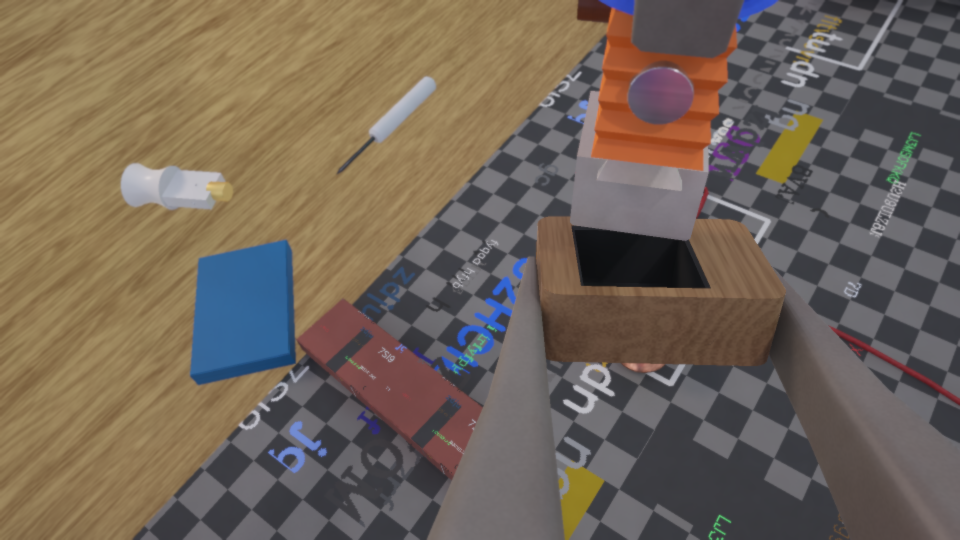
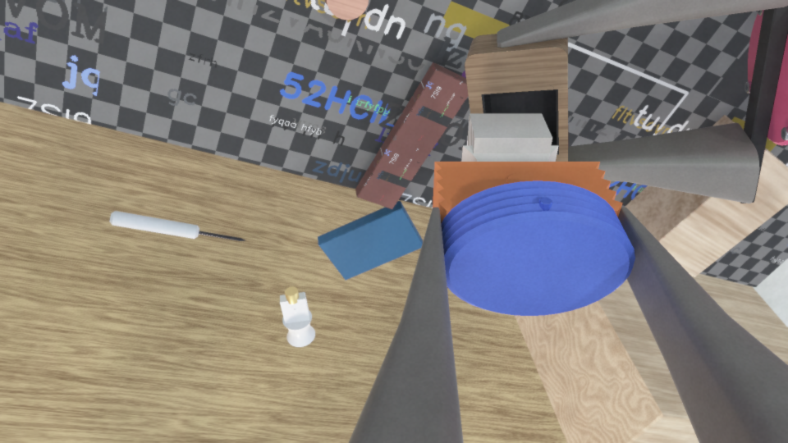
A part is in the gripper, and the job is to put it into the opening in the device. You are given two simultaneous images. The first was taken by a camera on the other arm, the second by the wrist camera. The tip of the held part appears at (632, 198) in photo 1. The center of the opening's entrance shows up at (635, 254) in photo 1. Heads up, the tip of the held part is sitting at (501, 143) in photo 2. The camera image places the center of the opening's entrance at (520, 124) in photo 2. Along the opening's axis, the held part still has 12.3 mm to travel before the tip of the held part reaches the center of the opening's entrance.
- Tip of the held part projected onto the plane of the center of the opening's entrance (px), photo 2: (503, 128)

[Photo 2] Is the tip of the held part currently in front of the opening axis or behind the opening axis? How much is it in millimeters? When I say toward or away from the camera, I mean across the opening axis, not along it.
Behind, 2.6 mm

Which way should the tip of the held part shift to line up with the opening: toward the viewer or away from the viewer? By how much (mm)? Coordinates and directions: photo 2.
Toward, 2.6 mm

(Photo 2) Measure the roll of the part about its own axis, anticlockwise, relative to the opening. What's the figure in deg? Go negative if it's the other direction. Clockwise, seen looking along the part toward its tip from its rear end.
-10.5

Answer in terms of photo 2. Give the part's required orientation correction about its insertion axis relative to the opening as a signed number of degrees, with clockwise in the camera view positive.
-10.5°
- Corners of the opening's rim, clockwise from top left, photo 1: (574, 227), (680, 229), (706, 286), (584, 284)
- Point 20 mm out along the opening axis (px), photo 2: (517, 150)

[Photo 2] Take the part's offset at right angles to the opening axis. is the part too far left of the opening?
yes
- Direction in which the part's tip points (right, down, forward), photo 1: [0.00, 0.71, 0.70]

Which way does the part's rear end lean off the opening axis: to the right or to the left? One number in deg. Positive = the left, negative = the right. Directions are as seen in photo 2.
-13.3

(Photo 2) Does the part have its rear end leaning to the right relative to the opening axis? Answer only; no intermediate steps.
Yes
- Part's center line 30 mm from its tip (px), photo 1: (652, 91)
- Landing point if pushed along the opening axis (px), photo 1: (626, 240)
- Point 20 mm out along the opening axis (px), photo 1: (645, 181)

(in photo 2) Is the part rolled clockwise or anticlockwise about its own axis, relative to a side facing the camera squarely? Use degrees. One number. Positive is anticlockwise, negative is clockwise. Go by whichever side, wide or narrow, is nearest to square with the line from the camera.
-20.1

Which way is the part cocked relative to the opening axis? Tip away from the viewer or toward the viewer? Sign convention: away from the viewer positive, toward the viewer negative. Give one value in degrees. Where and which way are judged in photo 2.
+2.7

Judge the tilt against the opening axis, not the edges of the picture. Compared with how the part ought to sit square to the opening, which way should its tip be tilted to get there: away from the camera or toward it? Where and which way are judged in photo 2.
Toward it
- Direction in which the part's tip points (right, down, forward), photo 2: [0.00, -0.60, 0.80]
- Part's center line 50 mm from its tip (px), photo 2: (522, 218)

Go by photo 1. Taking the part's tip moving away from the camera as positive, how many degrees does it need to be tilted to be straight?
-13.2°

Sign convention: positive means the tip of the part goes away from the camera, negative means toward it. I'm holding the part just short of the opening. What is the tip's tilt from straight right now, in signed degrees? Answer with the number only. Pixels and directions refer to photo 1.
13.2
